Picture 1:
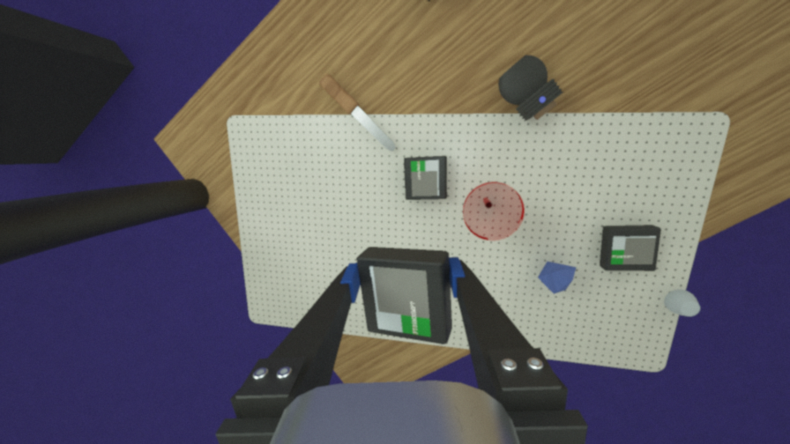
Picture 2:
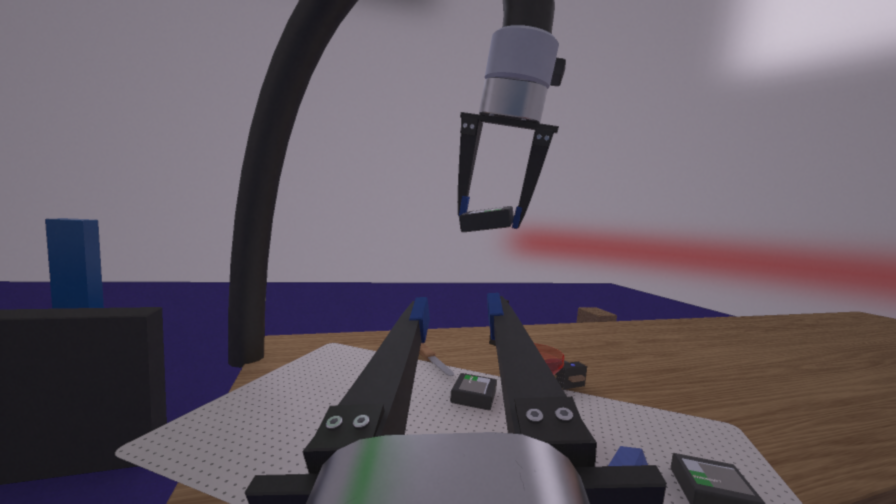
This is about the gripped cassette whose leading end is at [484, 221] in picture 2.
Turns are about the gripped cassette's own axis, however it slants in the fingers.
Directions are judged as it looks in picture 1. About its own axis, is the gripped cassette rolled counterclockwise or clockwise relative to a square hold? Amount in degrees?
Clockwise, 18 degrees
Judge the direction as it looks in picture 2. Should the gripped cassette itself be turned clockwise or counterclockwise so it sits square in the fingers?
Clockwise
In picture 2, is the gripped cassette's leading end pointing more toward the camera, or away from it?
Toward
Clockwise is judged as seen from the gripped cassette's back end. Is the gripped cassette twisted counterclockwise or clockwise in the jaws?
Clockwise
